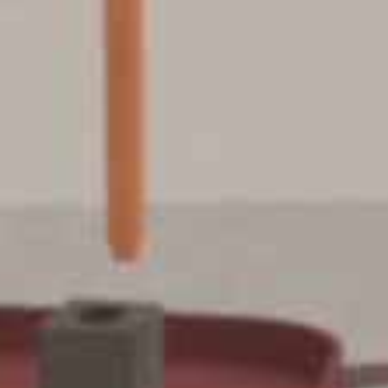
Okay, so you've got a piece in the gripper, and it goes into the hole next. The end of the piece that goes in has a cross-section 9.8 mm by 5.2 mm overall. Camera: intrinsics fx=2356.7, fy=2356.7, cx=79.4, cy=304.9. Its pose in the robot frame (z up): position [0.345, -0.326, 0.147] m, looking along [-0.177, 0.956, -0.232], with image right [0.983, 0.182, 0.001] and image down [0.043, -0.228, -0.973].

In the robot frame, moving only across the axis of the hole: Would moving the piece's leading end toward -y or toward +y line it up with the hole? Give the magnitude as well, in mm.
0.4 mm +y
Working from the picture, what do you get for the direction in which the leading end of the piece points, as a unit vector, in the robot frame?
[0.03, -0.05, -1.00]
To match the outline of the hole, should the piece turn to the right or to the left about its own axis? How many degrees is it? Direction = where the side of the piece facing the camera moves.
0.8° left
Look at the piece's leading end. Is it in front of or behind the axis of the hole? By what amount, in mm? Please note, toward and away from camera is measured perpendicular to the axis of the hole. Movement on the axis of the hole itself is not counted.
Can't tell exactly from this view: somewhere between 9.0 mm in front and 1.0 mm behind. A closer look or another angle would help.
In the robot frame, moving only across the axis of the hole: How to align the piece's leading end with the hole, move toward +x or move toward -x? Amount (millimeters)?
4.1 mm -x
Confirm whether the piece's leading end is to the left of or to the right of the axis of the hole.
right
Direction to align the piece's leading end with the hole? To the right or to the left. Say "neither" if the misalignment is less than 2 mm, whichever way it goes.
left
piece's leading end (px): (126, 260)
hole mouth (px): (101, 314)
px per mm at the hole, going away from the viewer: 1.5
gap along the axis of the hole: 9.2 mm
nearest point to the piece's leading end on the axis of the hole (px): (101, 258)
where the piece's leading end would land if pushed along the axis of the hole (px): (126, 316)
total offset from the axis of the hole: 4.1 mm
